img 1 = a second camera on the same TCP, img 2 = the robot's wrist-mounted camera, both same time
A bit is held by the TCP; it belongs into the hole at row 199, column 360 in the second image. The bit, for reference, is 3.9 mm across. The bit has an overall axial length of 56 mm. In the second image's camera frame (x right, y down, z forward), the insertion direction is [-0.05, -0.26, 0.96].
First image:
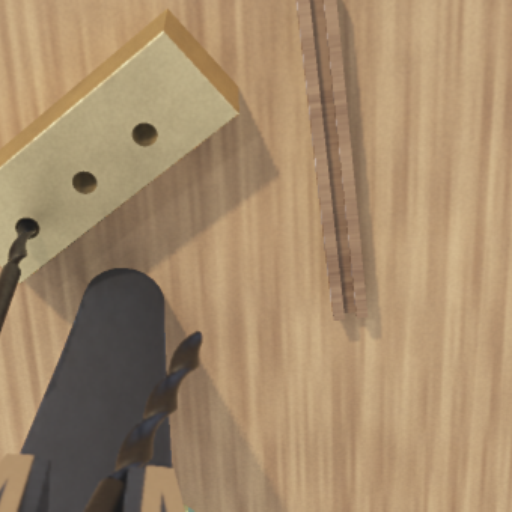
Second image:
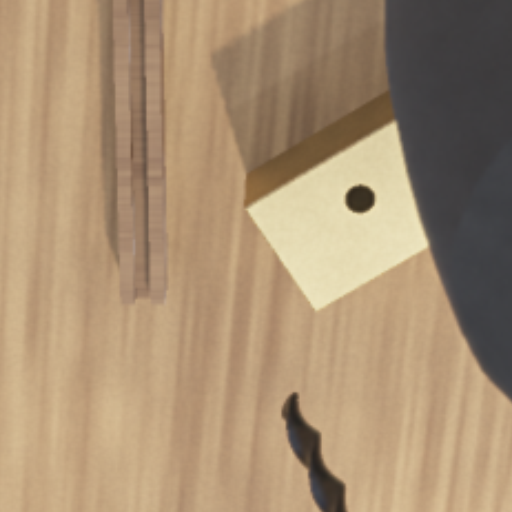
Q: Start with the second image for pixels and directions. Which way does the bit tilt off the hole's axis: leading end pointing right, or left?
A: left
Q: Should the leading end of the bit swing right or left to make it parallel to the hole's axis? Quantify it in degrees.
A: right, 14°
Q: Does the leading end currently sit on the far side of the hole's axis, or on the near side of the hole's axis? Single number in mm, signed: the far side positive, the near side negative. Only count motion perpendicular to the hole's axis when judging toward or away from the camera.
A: -3.4
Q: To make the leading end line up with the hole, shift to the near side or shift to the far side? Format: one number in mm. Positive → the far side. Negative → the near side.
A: +3.4
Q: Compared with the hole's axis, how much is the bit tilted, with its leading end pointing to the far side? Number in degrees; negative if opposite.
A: -5
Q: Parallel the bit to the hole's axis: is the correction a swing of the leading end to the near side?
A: no
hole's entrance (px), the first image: [144, 134]
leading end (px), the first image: [196, 341]
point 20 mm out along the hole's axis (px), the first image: [136, 179]
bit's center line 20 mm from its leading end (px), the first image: [147, 430]
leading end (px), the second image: [290, 405]
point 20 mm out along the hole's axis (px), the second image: [367, 250]
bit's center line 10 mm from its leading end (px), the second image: [312, 455]
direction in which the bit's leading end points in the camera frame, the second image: [-0.30, -0.32, 0.90]
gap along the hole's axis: 68.6 mm
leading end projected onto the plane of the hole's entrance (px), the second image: [287, 185]
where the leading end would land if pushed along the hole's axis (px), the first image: [206, 138]
